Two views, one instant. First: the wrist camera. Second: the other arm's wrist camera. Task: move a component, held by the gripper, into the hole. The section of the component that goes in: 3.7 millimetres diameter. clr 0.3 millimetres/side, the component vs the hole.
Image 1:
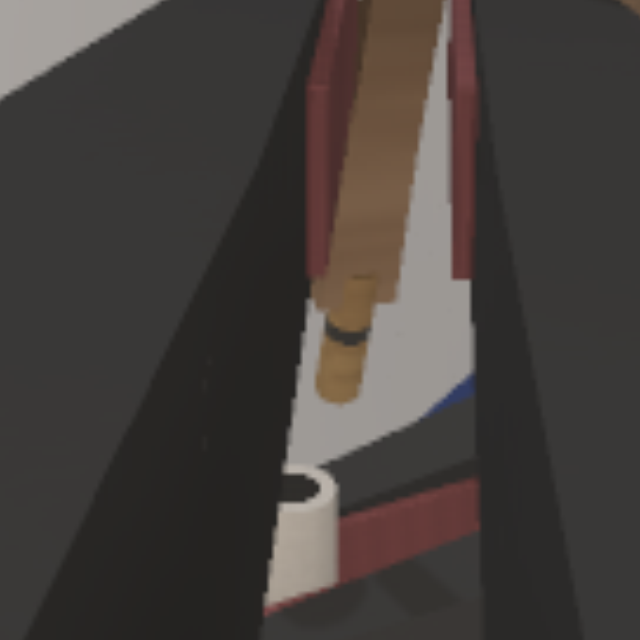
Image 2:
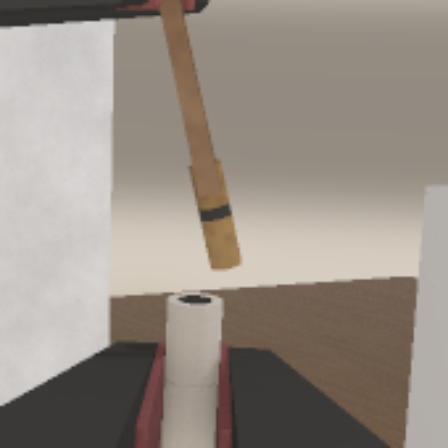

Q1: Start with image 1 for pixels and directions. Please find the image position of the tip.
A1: (337, 389)
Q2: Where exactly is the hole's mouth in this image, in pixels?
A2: (292, 488)
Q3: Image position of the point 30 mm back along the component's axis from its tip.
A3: (391, 61)
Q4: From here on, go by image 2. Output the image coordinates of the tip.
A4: (226, 265)
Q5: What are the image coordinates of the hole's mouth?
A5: (195, 299)
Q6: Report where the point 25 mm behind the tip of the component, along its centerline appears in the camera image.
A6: (179, 45)
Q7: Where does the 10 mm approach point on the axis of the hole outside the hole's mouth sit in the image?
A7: (199, 218)
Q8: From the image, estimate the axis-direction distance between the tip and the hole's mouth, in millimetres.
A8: 6 mm
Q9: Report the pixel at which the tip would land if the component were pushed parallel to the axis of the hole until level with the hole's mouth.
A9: (223, 312)
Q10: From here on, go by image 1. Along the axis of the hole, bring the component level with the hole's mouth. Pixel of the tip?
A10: (336, 454)
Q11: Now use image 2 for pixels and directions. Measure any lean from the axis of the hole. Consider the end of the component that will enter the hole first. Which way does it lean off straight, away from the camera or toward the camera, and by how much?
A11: Away from the camera, 2°
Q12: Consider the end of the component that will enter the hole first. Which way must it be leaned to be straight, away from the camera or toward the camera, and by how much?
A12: Toward the camera, 2°
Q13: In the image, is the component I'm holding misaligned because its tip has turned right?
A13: Yes
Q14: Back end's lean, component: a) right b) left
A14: b
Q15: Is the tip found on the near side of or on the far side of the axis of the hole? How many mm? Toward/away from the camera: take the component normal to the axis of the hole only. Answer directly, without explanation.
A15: Near side, 5 mm
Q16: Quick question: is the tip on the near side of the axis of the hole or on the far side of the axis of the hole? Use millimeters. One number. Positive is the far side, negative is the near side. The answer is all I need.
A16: -5
